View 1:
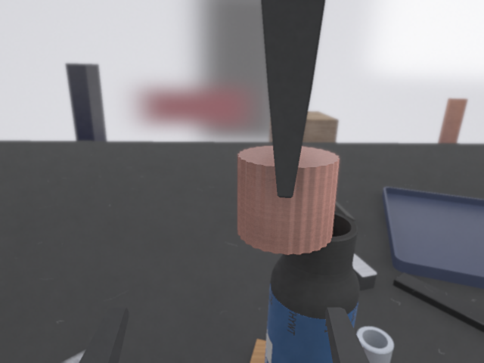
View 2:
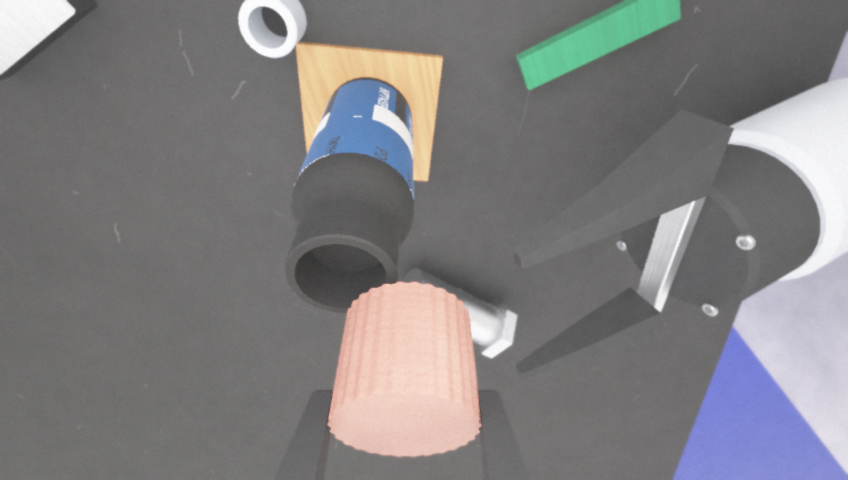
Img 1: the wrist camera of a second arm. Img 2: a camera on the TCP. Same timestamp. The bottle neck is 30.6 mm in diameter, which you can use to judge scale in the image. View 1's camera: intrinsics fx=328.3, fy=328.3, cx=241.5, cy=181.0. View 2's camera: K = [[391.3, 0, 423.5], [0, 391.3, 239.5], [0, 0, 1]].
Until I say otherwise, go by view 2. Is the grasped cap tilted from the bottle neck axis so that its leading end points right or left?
right
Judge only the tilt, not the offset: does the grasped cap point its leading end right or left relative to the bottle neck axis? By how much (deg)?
right, 2°
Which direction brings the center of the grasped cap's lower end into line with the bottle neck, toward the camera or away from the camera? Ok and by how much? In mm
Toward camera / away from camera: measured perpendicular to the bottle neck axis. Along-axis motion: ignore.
toward, 13 mm
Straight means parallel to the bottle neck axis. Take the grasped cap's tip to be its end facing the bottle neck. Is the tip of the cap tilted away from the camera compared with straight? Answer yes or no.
no
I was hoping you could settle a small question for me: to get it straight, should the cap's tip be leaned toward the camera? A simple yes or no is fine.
No
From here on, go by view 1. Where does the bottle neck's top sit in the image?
(321, 222)
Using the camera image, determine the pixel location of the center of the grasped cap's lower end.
(283, 230)
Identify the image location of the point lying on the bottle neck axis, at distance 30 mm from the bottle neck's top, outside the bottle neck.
(329, 156)
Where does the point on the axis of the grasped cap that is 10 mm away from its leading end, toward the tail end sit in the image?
(285, 207)
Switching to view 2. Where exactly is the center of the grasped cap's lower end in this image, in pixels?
(408, 322)
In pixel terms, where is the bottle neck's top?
(341, 278)
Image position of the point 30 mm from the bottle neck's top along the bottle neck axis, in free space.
(323, 379)
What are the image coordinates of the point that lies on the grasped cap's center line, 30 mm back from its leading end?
(404, 427)
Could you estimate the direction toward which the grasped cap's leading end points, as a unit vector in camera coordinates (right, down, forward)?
[0.00, -0.67, 0.74]
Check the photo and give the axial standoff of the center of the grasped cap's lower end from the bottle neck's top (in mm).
3 mm
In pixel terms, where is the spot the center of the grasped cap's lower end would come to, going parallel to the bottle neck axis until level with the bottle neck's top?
(408, 313)
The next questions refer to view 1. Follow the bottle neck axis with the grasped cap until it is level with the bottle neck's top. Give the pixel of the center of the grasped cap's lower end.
(283, 238)
